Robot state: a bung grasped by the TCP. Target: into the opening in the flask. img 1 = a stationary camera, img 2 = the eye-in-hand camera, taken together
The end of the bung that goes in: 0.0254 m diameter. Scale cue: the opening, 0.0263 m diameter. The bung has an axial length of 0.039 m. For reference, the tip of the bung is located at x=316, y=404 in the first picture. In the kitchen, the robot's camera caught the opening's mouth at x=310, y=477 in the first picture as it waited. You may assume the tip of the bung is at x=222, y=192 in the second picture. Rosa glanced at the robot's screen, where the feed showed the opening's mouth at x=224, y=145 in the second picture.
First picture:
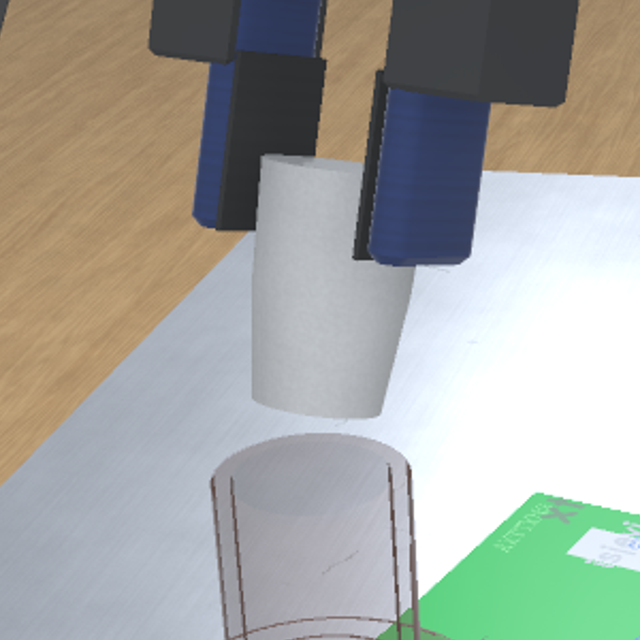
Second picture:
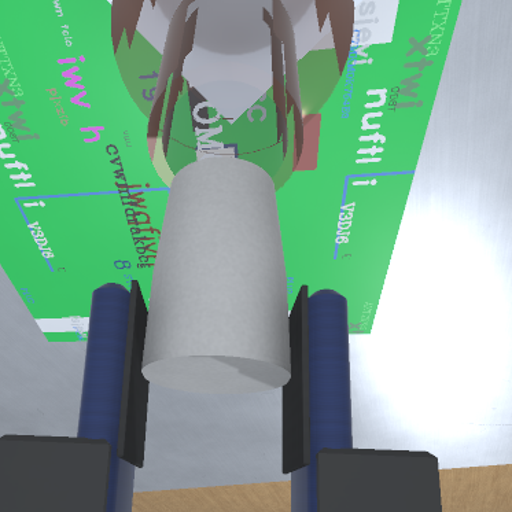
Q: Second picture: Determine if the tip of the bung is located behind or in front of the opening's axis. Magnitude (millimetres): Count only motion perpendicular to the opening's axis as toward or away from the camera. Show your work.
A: The second picture: tip at x=222, y=192, opening at x=224, y=145
The first picture: tip at x=316, y=404, opening at x=310, y=477
Let g be the gap along the axis, d the offset away from the second picture's camera, and s the offset to the right in the second picture
s ≈ 0.1 mm
In the second picture it looks 8.5 mm out along the axis: 0.53 g + 0.85 d = 8.5
In the first picture it looks 11.5 mm out along the axis: 0.89 g + 0.34 d + 0.3 s = 11.5
Solving: g = 11.9 mm, d = 2.6 mm
=> 2.6 mm behind

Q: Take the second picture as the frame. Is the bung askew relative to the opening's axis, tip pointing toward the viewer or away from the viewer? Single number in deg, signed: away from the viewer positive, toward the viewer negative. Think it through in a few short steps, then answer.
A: If it were straight, the bung would be seen about 36° from end-on
It's seen about 55° from end-on
Its back end leans 55 - 36 = 19° away from the viewer, so its tip points toward the viewer
=> -19

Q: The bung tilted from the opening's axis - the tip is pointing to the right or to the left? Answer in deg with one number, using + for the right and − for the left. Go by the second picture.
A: -1
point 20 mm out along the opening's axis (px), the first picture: x=302, y=364
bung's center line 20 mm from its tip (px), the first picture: x=331, y=281
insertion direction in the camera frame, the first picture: [0.08, 0.92, 0.37]
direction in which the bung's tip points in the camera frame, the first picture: [-0.12, 0.98, 0.14]
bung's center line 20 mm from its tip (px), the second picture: x=219, y=283
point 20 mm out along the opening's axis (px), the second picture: x=220, y=207
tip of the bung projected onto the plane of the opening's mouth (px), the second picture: x=224, y=157
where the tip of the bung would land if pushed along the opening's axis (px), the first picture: x=320, y=470
